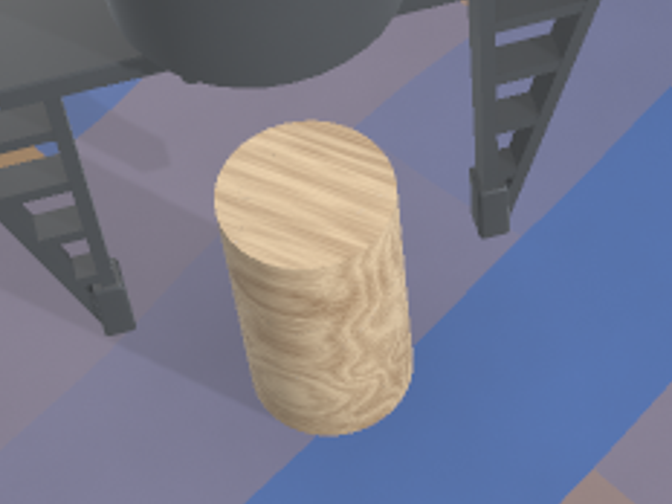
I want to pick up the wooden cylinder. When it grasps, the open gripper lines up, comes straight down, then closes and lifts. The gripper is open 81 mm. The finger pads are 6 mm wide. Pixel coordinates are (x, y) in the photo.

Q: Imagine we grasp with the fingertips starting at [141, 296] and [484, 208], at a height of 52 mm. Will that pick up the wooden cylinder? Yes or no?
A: Yes
